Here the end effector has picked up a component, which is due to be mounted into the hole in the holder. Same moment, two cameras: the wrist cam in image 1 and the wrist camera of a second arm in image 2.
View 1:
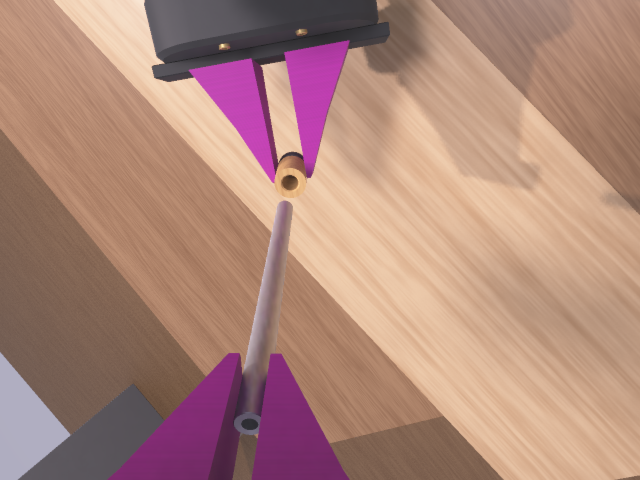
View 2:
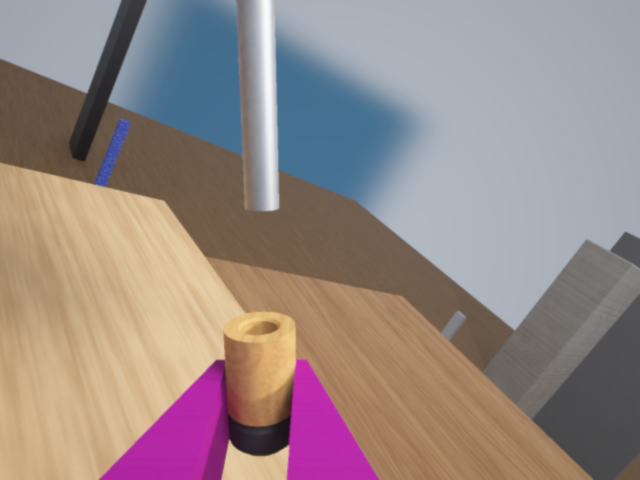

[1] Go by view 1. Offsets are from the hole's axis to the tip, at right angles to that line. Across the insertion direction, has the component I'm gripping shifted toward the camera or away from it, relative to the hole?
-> It has shifted away from the camera.

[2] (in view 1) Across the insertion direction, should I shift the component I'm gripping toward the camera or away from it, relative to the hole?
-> I should shift it toward the camera.

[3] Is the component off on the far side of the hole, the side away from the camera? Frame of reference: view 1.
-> Yes
